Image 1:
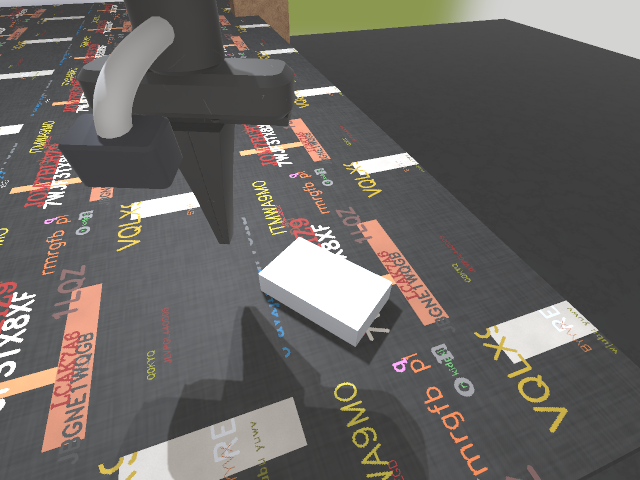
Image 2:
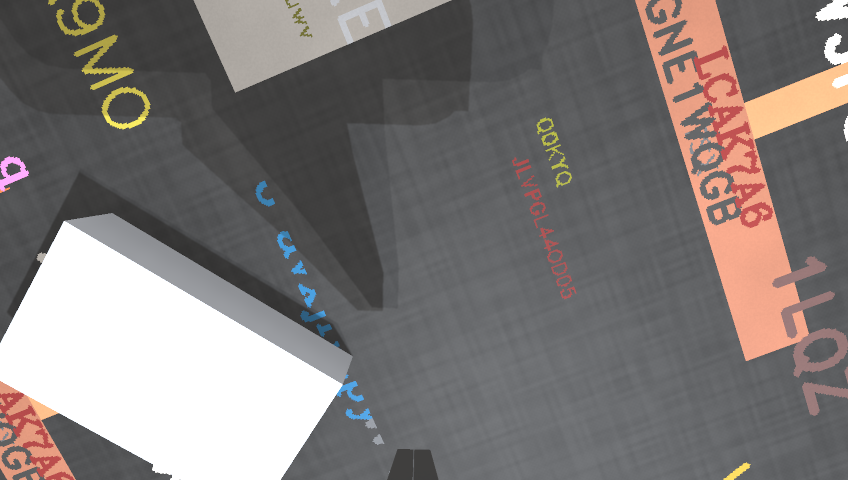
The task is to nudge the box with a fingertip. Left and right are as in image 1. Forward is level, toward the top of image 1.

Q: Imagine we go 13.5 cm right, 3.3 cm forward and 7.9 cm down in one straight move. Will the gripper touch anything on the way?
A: Yes.
